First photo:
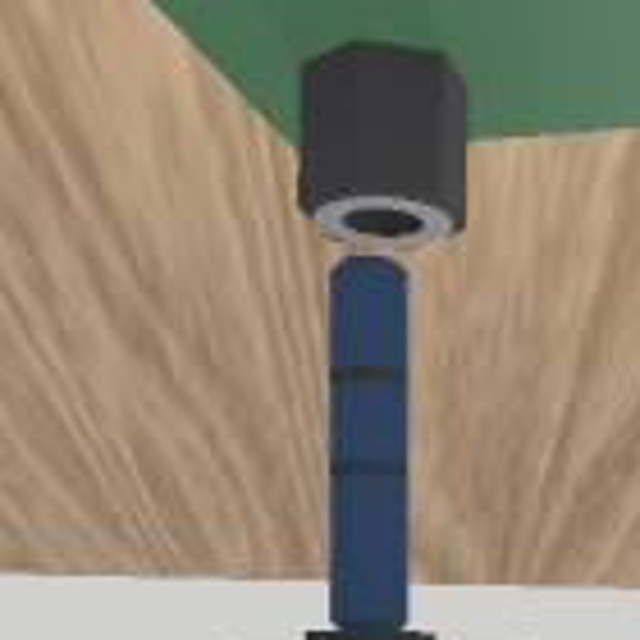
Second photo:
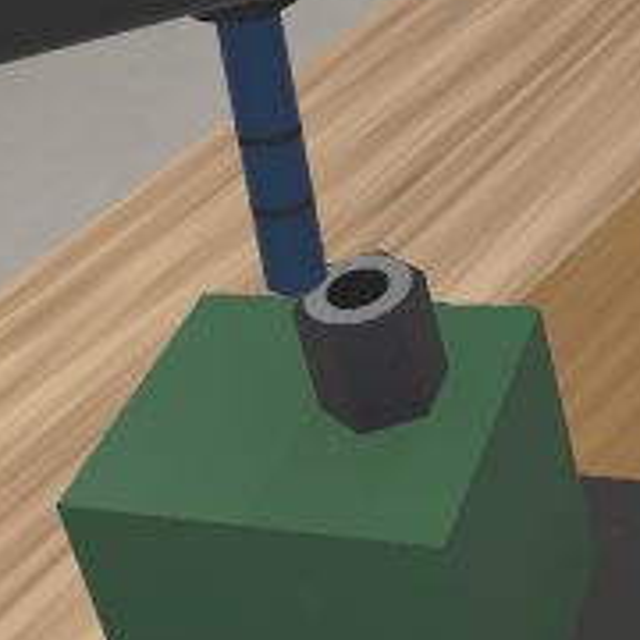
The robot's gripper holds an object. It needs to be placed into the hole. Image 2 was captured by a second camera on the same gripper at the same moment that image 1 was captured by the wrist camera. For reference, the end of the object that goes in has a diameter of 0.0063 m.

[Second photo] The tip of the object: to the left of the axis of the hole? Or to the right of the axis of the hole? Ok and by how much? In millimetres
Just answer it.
5.7 mm left

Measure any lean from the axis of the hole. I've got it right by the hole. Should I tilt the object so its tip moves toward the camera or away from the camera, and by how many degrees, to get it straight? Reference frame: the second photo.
Tip away from the camera, 5°

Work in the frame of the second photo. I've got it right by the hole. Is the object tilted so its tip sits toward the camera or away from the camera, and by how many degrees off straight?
Tip toward the camera, 5°

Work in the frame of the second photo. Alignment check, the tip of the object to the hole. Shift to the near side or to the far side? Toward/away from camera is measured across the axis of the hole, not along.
Far side

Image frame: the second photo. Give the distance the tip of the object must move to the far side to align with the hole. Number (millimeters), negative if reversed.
6.1

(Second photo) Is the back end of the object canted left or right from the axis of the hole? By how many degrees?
5° right

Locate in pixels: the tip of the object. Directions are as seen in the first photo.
x=368, y=261

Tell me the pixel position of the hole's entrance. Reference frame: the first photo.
x=383, y=222

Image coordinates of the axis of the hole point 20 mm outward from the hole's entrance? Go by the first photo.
x=380, y=452

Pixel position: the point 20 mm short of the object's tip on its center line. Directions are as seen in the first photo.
x=369, y=509

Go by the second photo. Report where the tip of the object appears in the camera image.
x=298, y=286

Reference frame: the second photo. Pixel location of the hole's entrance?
x=357, y=288

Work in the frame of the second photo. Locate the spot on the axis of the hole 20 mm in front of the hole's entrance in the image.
x=312, y=123

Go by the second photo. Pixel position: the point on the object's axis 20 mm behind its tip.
x=263, y=100

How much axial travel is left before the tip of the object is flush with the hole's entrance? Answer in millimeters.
6.3 mm

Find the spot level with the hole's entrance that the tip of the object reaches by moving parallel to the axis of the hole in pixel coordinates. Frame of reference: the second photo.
x=313, y=338

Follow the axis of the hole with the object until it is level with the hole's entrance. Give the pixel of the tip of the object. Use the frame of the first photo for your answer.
x=370, y=185
